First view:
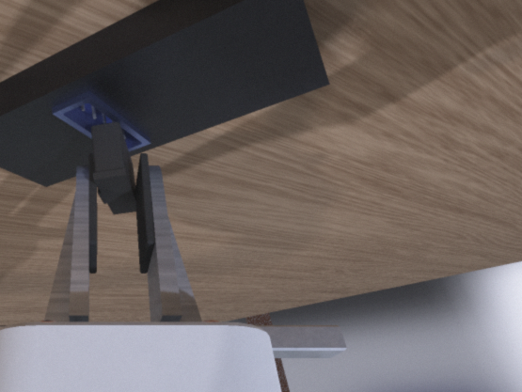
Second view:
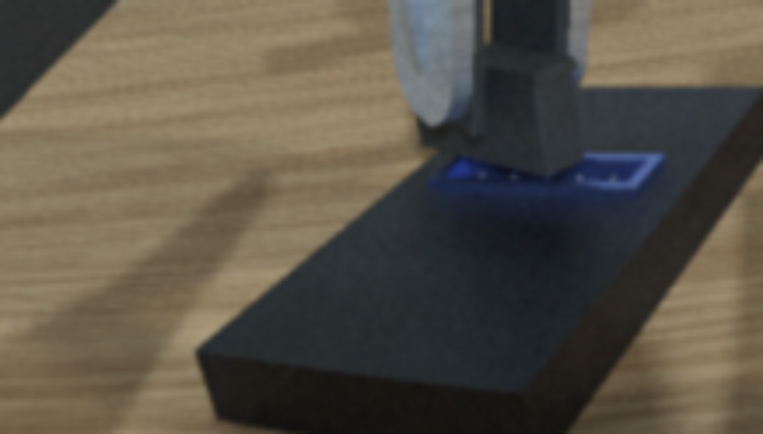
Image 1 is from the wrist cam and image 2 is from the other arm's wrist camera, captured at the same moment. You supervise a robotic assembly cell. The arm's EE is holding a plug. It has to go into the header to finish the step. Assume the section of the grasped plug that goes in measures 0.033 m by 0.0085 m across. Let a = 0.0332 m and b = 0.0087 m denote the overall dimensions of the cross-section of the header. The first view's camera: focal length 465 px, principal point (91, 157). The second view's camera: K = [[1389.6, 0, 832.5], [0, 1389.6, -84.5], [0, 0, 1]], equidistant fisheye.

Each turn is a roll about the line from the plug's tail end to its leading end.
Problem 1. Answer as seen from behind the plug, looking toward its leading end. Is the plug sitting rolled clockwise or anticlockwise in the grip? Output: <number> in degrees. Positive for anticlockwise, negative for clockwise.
12
